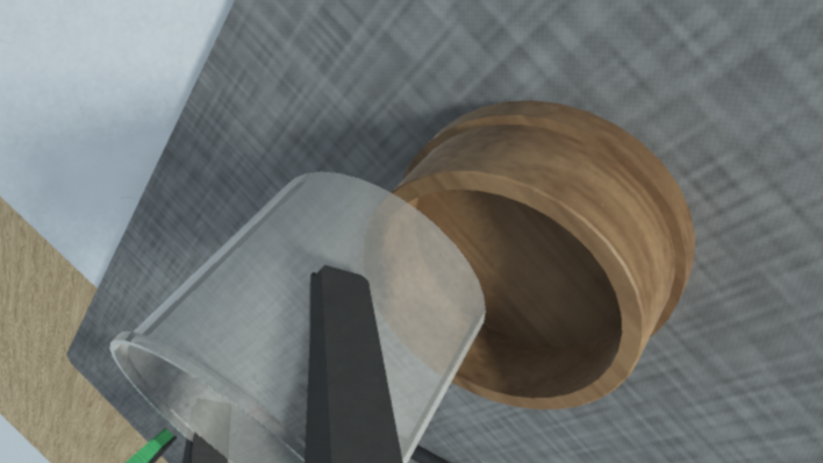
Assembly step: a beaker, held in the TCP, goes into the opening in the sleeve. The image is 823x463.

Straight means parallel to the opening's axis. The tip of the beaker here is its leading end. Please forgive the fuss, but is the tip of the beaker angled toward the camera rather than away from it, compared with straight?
Yes
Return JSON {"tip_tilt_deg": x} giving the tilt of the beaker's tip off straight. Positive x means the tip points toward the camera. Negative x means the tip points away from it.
{"tip_tilt_deg": 12}
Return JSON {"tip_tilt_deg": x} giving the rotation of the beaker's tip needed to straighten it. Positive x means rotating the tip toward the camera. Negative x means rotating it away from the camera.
{"tip_tilt_deg": -12}
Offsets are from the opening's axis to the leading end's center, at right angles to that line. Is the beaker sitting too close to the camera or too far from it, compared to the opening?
Too close
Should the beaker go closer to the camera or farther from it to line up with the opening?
Farther
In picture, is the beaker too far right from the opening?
No
